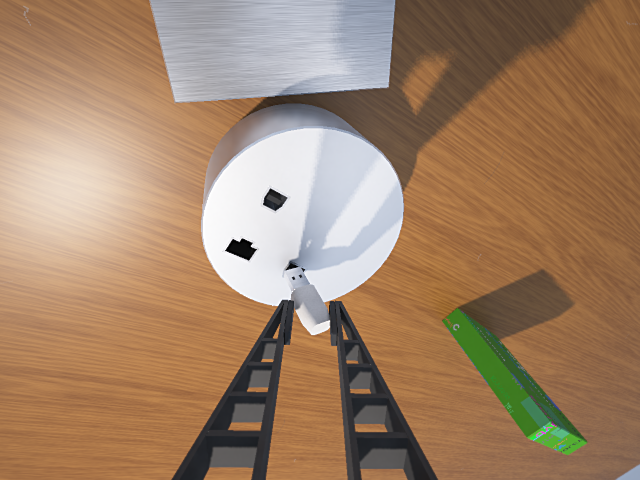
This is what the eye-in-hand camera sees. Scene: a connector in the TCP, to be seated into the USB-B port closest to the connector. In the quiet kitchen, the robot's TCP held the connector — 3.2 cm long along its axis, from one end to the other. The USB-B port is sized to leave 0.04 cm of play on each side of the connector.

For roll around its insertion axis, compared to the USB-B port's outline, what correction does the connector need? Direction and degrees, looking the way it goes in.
Clockwise 33°
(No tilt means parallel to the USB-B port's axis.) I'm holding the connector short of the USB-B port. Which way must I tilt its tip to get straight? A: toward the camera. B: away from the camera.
B
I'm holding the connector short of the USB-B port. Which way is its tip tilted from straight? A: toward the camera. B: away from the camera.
A
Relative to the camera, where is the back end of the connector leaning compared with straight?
Away from the camera
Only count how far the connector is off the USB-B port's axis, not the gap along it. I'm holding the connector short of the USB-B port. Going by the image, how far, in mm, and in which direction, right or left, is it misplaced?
1.0 mm, left
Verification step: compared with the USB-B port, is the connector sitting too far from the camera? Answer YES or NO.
NO
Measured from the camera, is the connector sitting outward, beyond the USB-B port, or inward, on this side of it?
Inward
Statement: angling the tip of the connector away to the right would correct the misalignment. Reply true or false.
true
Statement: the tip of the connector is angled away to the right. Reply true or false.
false
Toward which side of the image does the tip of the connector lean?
Left
